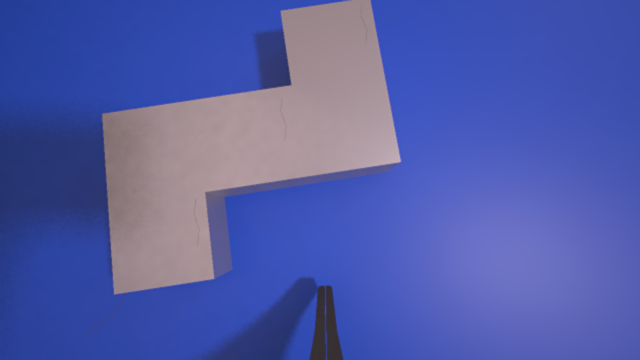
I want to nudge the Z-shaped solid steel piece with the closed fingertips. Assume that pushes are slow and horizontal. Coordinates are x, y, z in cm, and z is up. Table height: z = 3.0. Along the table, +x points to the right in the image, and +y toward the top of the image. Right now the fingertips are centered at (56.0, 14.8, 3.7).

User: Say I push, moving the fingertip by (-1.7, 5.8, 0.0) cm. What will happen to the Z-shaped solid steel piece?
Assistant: It slides, and turns counterclockwise by about 25° (seen from above).

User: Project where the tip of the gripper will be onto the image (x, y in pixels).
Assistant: (271, 101)

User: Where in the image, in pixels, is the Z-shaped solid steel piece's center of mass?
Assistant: (255, 145)

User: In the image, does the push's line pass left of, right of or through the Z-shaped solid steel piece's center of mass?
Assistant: Right of it
